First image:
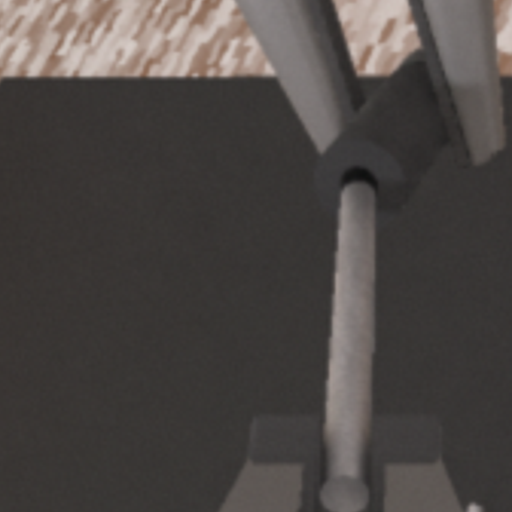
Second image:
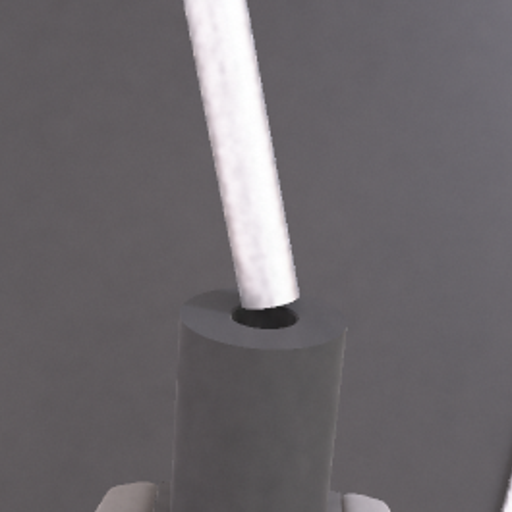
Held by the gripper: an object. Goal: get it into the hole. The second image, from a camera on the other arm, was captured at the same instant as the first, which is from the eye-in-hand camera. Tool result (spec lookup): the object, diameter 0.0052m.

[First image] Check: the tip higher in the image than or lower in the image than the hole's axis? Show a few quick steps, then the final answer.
Tip at (358, 197), hole at (359, 185)
Gap along the axis ≈ 0.9 mm
Pushed straight in, it lands at (360, 195)
Its miss has a component of 9.8 px down in the image
Scale that way ≈ 6.12 px/mm
Offset = 9.8 / 6.12 = 1.6 mm
Final answer: Lower
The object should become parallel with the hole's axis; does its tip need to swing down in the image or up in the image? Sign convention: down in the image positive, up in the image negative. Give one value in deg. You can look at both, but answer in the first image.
1
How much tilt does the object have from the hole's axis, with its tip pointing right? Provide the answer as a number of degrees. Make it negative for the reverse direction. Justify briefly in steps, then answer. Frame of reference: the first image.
Tip at (358, 197)
50 mm back along its center line: (350, 377)
If it were straight, that would be at (235, 361)
The difference has a component of 110.6 px right
At about 7.91 px/mm, that's 110.6 / 7.91 = 14.0 mm
Its rear end leans asin(14.0 / 50) = 16° that way, so its tip points left
Final answer: -16
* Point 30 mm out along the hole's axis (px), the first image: (292, 272)
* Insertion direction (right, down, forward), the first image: [0.28, -0.49, 0.82]
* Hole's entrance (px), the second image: (264, 315)
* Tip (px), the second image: (270, 300)
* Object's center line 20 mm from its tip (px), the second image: (229, 76)
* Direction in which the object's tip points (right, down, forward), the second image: [0.16, 0.97, 0.19]
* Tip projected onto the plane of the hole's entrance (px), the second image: (270, 309)
